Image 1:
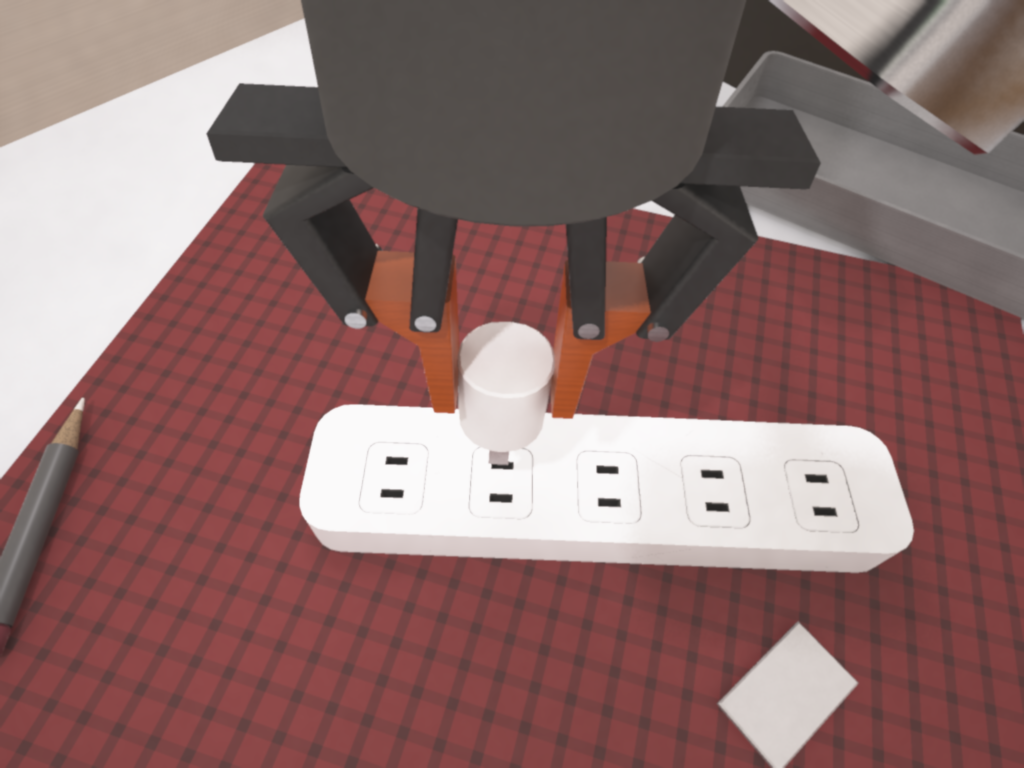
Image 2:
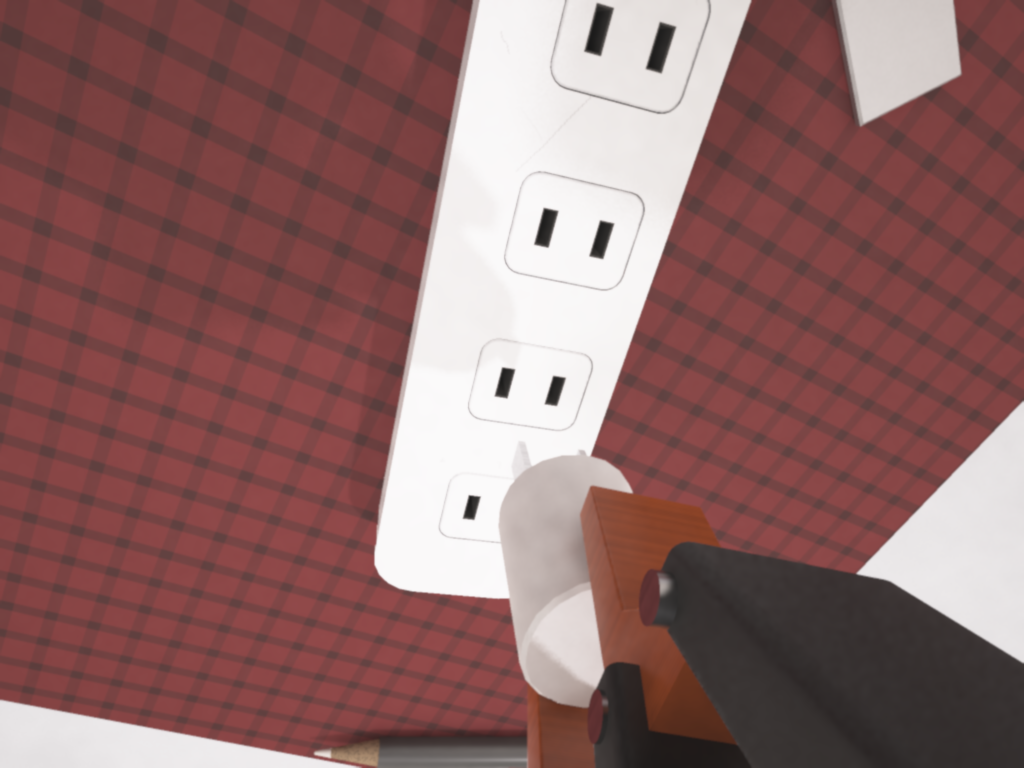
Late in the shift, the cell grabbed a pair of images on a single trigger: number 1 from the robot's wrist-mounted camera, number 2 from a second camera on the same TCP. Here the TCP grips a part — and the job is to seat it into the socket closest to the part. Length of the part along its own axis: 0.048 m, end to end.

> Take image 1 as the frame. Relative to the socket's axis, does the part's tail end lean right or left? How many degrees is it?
Right, 1°
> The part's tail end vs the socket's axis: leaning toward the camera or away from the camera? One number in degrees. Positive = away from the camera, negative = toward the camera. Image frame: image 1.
0
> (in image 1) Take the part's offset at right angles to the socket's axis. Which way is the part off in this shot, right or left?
It's off to the left.
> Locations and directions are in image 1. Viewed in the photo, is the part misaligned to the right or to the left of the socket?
Left
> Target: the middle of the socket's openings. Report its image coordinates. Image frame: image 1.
[501, 481]
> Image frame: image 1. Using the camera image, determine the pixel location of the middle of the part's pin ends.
[498, 444]
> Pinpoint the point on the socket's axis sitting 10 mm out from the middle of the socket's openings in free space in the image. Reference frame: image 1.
[502, 469]
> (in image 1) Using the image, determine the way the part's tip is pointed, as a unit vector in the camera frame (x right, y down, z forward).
[-0.06, 0.55, 0.83]
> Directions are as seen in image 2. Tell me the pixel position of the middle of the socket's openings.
[530, 387]
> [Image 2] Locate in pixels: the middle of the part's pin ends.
[547, 457]
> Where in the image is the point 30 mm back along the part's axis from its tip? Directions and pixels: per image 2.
[579, 558]
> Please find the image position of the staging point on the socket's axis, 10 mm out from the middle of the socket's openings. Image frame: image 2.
[536, 407]
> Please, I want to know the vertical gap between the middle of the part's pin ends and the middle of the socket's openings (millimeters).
27.7 mm
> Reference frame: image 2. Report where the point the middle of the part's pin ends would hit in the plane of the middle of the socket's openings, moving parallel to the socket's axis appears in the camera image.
[528, 392]
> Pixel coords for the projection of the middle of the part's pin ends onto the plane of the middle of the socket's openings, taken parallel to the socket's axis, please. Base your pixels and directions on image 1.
[497, 481]
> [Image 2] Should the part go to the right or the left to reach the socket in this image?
The right
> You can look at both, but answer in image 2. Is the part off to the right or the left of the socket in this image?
The left
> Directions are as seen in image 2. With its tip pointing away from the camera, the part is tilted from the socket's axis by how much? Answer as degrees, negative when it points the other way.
1
